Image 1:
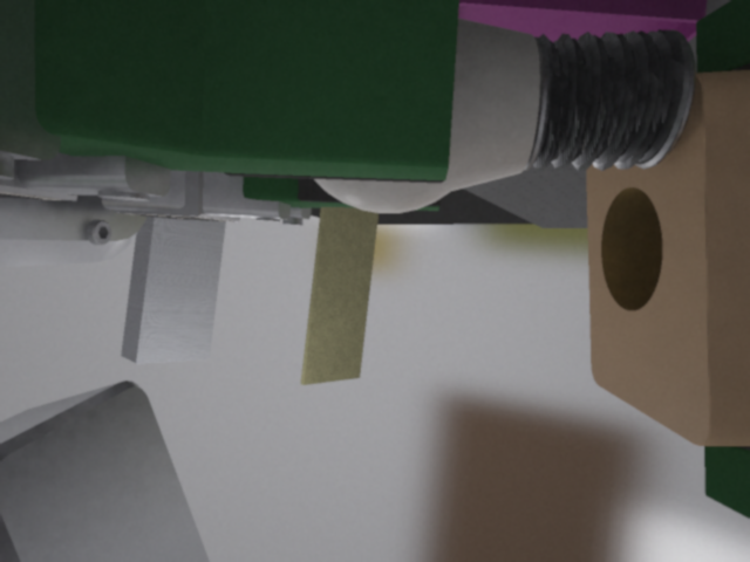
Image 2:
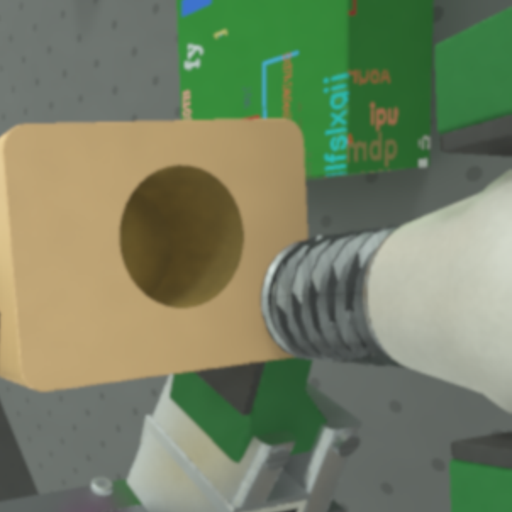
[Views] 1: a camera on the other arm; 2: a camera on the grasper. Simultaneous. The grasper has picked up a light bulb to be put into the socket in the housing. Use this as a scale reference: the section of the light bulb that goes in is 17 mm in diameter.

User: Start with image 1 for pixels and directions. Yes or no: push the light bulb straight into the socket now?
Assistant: No. Shift the light bulb 1.99 cm down in the image and 0.65 cm farther from the camera. Then slide it straight in.
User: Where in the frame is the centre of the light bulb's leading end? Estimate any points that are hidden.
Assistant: (658, 102)
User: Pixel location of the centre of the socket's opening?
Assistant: (627, 249)
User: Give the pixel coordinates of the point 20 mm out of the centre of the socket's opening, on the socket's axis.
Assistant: (493, 254)
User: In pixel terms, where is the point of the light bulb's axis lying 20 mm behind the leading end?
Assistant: (499, 108)
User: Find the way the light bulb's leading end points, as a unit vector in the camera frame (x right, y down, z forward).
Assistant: [1.00, 0.00, -0.10]
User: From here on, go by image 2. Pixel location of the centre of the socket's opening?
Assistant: (183, 237)
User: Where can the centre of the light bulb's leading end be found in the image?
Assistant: (306, 299)
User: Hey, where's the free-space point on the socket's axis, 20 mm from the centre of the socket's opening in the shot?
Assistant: (300, 218)
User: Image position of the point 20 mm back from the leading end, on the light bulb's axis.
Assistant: (452, 294)
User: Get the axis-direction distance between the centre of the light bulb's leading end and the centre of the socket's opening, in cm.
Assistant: 0.04 cm
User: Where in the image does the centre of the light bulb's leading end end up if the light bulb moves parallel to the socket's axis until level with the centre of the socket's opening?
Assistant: (303, 299)
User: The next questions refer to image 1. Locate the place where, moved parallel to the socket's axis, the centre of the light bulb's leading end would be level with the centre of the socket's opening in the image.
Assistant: (662, 102)
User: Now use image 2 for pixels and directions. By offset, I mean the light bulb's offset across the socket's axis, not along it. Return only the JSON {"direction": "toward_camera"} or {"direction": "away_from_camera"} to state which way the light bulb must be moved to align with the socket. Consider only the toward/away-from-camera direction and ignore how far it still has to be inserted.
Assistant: {"direction": "toward_camera"}
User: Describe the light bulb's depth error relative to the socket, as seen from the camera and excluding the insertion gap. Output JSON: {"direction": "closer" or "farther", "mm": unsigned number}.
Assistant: {"direction": "farther", "mm": 18.7}
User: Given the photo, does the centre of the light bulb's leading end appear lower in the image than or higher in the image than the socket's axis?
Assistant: Lower
